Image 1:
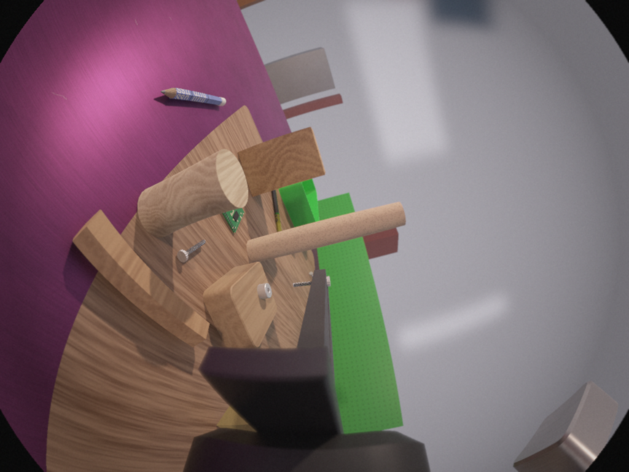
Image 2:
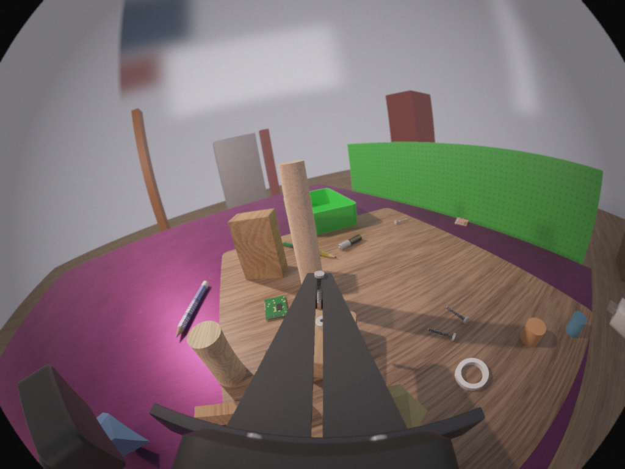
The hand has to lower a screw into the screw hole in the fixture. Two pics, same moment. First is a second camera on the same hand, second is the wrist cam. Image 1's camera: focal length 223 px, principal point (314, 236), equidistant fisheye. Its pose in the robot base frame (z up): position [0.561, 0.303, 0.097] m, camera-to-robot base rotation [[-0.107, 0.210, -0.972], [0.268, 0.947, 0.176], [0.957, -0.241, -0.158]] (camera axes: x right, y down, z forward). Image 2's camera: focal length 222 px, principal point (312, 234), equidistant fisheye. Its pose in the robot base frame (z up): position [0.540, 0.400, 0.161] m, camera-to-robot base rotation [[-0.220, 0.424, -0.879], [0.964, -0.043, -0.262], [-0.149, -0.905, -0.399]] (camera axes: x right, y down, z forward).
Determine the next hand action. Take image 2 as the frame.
Swing the screw's back end 8° left, pivoting on its tip. Shift the screw 0.8 mm closer to the camera. Then push it straight in.
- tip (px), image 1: (293, 285)
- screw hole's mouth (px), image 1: (268, 290)
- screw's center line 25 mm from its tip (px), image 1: (328, 281)
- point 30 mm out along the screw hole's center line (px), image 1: (307, 282)
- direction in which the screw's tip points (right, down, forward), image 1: [-0.99, 0.12, 0.09]
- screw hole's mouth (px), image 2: (322, 320)
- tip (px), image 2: (319, 302)
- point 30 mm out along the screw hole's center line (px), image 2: (317, 292)
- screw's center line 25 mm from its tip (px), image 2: (319, 274)
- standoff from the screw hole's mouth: 19.5 mm
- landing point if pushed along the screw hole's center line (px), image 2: (322, 319)
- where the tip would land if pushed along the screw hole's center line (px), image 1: (268, 289)
